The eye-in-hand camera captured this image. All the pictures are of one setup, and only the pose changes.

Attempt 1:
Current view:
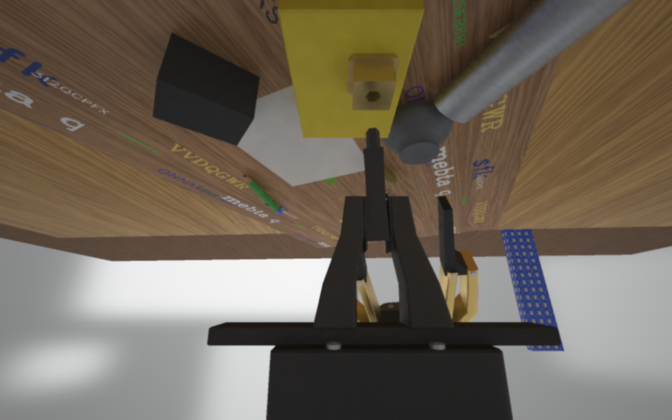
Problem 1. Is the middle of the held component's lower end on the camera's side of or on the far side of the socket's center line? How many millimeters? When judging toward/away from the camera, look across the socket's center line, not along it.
6 mm to the far side
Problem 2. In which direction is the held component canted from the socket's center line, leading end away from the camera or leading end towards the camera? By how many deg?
1.6° towards
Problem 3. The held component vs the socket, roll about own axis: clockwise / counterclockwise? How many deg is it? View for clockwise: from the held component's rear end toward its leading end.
10.3° counterclockwise
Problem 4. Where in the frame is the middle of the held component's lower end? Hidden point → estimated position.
(372, 131)

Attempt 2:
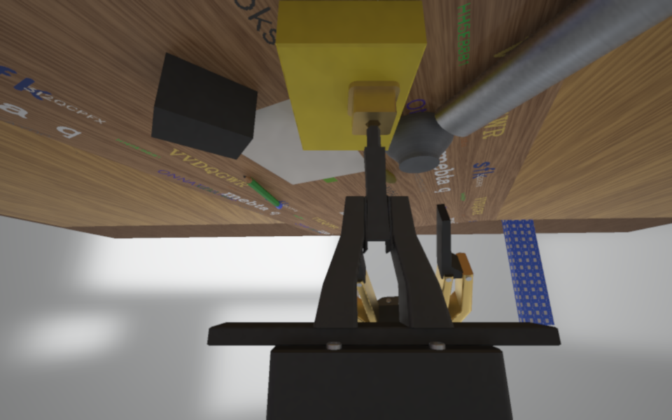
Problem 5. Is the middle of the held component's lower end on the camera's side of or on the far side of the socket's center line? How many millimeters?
0 mm
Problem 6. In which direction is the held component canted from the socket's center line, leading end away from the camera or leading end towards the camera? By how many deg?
0.0°
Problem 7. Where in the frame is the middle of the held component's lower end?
(373, 129)

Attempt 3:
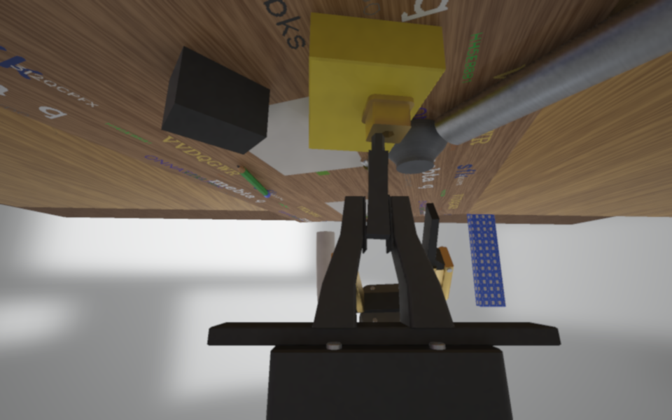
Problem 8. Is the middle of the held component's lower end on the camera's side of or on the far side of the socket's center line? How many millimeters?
5 mm to the camera's side
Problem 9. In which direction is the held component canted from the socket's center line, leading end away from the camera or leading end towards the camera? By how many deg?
14.3° away
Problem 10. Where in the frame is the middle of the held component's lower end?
(378, 136)
